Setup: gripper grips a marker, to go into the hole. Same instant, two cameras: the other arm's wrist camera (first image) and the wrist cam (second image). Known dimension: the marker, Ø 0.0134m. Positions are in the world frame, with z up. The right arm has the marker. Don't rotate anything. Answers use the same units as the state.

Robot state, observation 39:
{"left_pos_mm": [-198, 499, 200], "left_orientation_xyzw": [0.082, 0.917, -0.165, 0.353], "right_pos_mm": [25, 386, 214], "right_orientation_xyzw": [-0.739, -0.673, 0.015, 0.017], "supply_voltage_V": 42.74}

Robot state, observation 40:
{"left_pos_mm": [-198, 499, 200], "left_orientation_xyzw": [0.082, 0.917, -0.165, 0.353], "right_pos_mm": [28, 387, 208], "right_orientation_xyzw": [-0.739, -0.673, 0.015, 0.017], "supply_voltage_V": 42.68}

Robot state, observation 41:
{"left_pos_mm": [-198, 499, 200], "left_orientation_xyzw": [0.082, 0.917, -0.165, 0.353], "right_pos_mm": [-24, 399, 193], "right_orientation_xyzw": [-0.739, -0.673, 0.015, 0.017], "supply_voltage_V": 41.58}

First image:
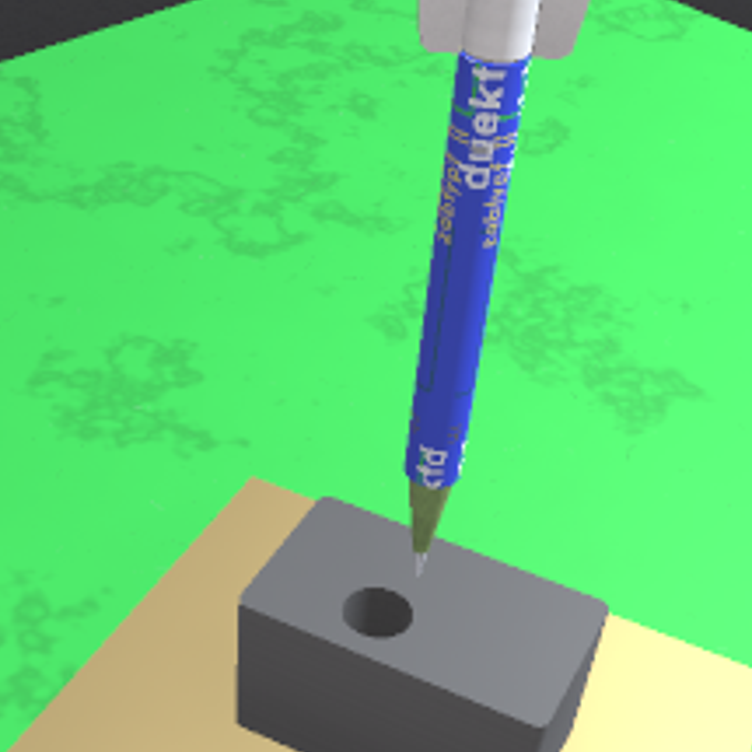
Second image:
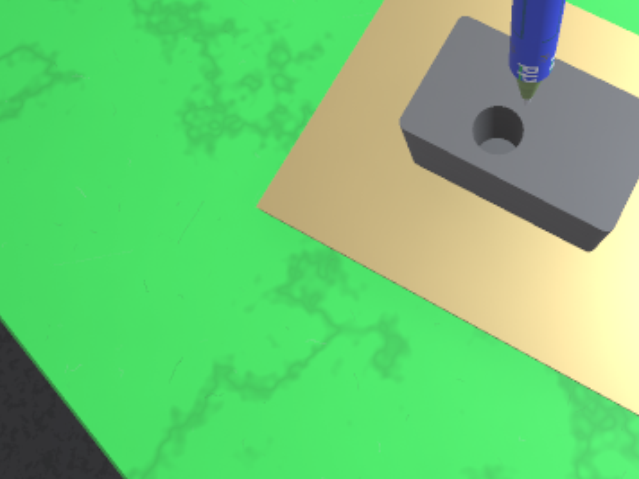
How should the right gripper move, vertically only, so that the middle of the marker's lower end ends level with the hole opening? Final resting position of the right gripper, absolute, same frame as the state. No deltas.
[-24, 399, 186]
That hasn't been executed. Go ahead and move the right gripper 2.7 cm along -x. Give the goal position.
[-51, 399, 193]
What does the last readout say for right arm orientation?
[-0.739, -0.673, 0.015, 0.017]
